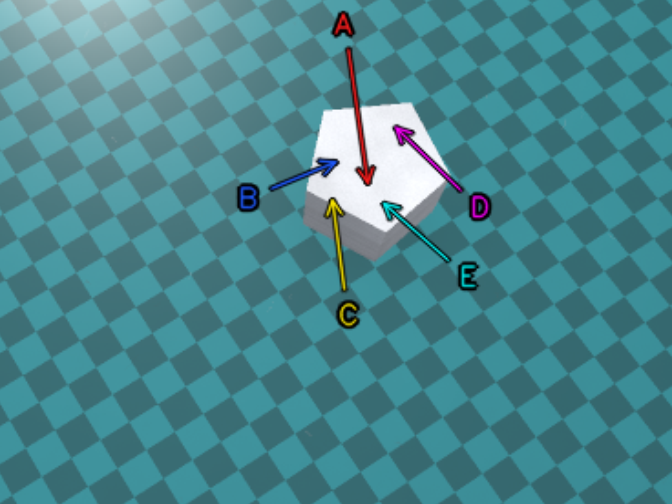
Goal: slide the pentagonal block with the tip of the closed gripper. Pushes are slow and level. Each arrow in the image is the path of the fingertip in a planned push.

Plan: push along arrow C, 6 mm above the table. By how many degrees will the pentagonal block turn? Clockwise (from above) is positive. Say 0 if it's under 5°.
22
